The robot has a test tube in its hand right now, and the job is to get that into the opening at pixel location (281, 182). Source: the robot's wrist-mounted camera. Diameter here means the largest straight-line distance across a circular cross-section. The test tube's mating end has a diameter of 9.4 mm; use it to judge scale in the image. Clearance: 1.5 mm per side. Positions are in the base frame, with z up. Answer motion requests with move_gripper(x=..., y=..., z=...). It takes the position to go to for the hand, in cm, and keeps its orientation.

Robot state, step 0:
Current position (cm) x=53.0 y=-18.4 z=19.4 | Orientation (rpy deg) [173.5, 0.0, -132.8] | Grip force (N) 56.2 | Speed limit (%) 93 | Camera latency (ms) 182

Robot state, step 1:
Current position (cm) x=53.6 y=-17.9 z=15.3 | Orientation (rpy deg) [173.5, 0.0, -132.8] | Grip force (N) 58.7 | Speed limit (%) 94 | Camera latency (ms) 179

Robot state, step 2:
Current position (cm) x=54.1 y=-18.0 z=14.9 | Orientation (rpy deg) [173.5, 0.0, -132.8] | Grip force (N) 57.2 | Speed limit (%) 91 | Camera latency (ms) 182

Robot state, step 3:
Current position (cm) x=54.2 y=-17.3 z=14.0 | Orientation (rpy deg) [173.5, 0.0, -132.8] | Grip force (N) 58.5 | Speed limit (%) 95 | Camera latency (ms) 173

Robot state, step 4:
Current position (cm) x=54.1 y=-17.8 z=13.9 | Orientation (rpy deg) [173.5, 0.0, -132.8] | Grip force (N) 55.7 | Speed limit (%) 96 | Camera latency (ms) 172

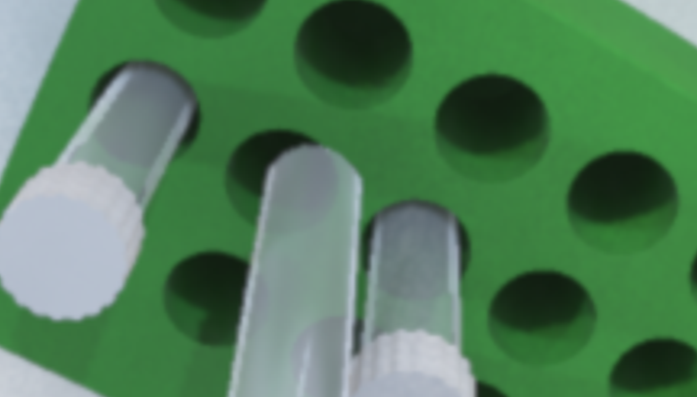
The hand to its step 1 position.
move_gripper(x=53.6, y=-17.9, z=15.3)
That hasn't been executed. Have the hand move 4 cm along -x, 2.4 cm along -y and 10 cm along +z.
move_gripper(x=50.1, y=-20.2, z=23.9)
